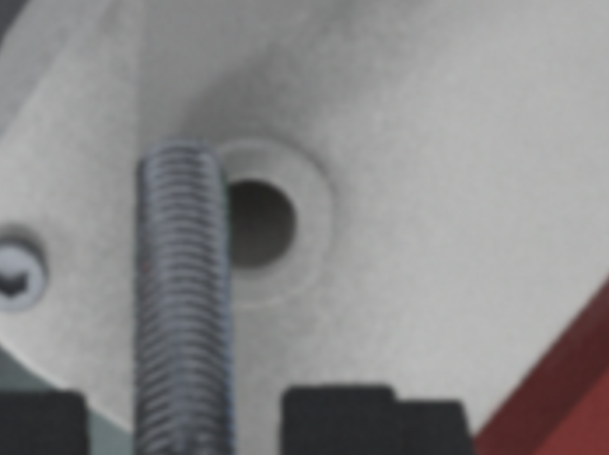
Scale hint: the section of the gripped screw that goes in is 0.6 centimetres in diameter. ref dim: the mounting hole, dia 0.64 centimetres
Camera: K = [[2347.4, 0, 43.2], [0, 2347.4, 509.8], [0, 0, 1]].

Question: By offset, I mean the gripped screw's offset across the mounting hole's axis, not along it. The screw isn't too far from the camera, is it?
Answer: No, it isn't.
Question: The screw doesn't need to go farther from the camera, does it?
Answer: Yes, it does.
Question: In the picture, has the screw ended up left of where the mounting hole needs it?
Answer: Yes
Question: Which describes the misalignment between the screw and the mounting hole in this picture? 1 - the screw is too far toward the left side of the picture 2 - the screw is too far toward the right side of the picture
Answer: 1
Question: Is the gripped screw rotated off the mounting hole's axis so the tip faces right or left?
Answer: Right
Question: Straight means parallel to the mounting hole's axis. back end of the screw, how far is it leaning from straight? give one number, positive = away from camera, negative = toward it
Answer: +17°
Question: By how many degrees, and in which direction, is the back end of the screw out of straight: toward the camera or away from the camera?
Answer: 17°, away from the camera
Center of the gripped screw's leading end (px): (180, 170)
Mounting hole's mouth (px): (249, 227)
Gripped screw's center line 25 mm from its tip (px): (184, 433)
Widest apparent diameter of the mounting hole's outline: 98 px
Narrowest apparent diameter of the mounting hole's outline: 91 px
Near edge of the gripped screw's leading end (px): (176, 133)
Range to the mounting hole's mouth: 15.5 cm
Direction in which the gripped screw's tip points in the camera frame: [0.03, -0.70, 0.72]
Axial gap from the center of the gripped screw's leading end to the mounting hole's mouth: 0.9 mm
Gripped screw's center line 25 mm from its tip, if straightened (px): (187, 322)
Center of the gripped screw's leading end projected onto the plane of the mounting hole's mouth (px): (180, 166)
